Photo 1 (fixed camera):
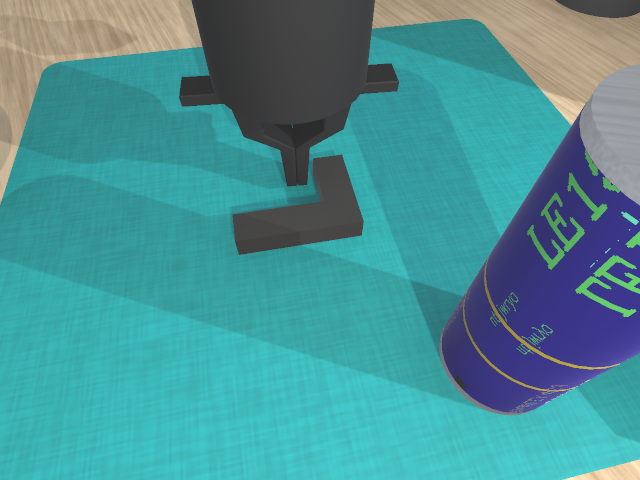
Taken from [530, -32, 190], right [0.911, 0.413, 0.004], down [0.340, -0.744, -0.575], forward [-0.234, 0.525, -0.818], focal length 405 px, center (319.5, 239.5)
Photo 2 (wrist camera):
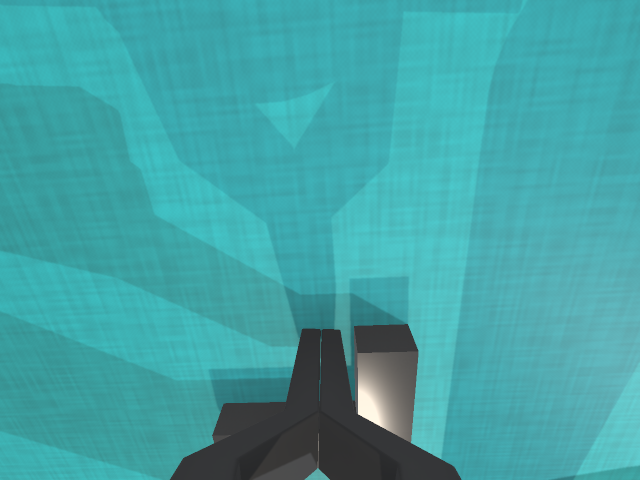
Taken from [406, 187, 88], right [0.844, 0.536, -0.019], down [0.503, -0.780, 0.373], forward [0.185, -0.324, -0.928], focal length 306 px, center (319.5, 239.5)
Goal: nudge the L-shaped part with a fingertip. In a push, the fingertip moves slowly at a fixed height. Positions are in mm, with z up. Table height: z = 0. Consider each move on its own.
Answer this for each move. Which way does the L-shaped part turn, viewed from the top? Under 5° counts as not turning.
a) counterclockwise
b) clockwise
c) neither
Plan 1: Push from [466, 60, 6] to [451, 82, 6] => b
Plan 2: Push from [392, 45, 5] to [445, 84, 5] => c
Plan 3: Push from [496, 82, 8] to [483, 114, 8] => a
